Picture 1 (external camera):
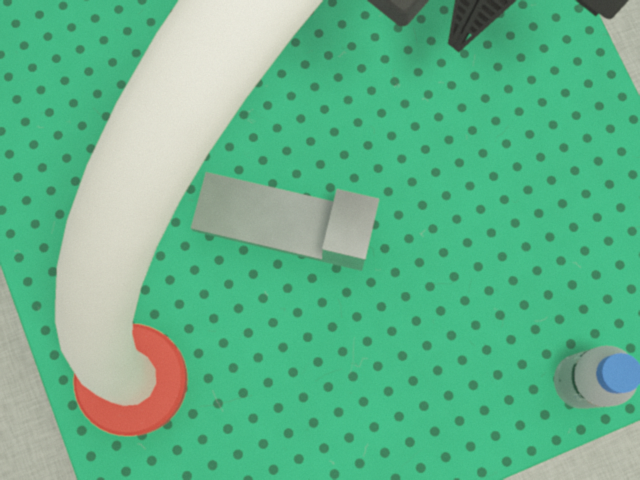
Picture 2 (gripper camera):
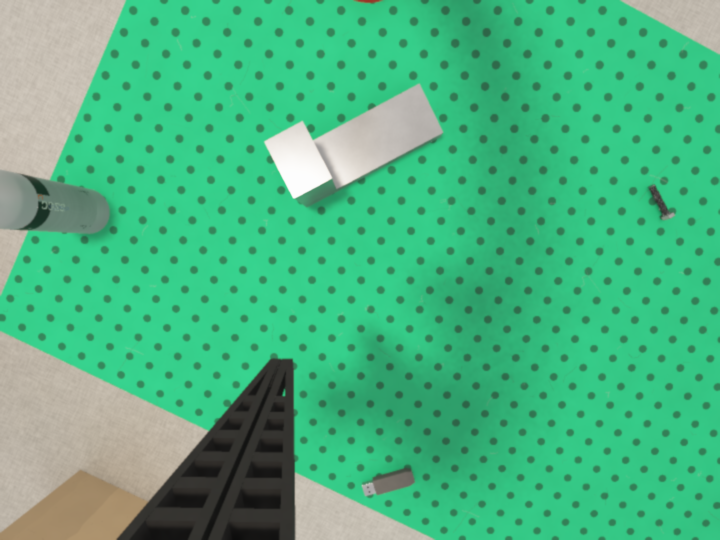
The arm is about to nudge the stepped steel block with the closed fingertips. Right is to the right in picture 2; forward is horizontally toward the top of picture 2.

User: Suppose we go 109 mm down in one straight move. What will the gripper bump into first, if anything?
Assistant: Nothing
